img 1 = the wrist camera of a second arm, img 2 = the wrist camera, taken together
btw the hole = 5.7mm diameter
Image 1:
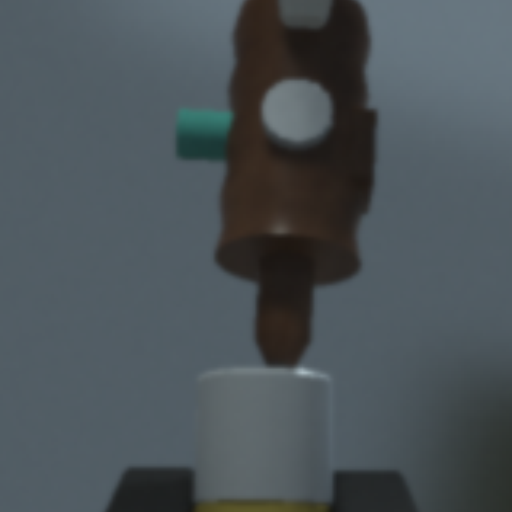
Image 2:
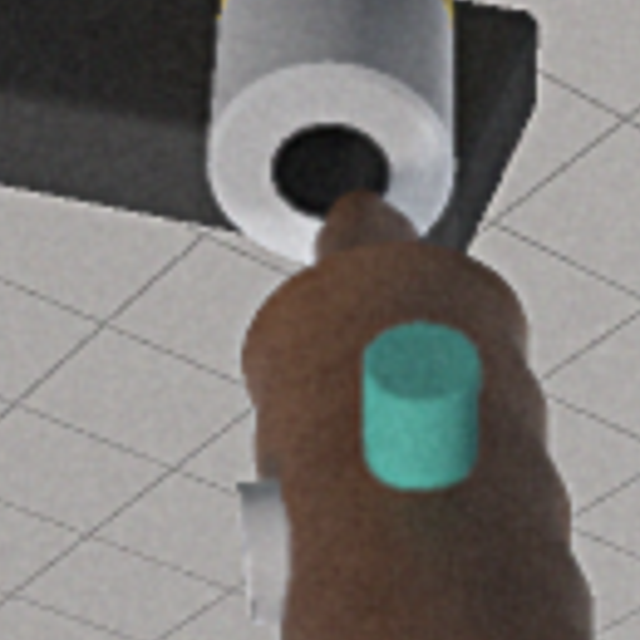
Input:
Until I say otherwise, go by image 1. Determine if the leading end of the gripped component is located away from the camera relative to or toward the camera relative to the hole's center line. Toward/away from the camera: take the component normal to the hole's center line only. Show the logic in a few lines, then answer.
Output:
Image 1: tip at [280, 366], hole at [265, 377]
Image 2: tip at [359, 212], hole at [331, 173]
Let g be the gap along the axis, d the offset away from image 1's camera, and s the offset to the right in image 1
s ≈ 1.3 mm
In image 1 it looks 1.0 mm out along the axis: 0.99 g - 0.15 d = 1.0
In image 2 it looks 1.4 mm across the axis (right is positive): 1.0 d + 0.06 s = 1.4
Solving: g = 1.2 mm, d = 1.3 mm
So: Away
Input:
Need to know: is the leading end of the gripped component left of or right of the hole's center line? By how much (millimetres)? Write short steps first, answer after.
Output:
Tip at [280, 366], hole at [265, 377]
Gap along the axis ≈ 1.2 mm
Pushed straight in, it lands at [280, 380]
Its miss has a component of 15.6 px right
Scale that way ≈ 11.81 px/mm
Offset = 15.6 / 11.81 = 1.3 mm
So: 1.3 mm right
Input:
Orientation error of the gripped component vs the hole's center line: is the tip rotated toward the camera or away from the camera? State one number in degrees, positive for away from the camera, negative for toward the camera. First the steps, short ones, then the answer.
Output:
Tip at [280, 366]
30 mm back along its center line: [300, 55]
If it were straight, that would be at [285, 34]
The difference has a component of 17.2 px away from the camera
At about 4.17 px/mm, that's 17.2 / 4.17 = 4.1 mm
Its rear end leans asin(4.1 / 30) = 8° that way, so its tip points toward the camera
So: -8
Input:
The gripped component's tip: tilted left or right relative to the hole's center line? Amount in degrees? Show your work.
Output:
Tip at [280, 366]
30 mm back along its center line: [300, 55]
If it were straight, that would be at [285, 34]
The difference has a component of 16.4 px right
At about 11.03 px/mm, that's 16.4 / 11.03 = 1.5 mm
Its rear end leans asin(1.5 / 30) = 3° that way, so its tip points left
So: 3° left
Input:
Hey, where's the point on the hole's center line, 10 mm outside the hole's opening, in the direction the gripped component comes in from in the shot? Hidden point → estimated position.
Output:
[266, 261]
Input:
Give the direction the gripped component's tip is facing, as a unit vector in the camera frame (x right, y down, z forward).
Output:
[-0.06, 0.94, -0.32]
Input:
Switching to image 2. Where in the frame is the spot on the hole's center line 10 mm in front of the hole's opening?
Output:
[325, 312]
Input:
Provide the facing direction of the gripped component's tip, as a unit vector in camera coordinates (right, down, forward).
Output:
[-0.15, -0.79, 0.59]
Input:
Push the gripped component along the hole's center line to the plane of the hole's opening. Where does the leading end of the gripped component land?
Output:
[360, 196]
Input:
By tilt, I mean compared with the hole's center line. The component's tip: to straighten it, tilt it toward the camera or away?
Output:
Away, by 2°.
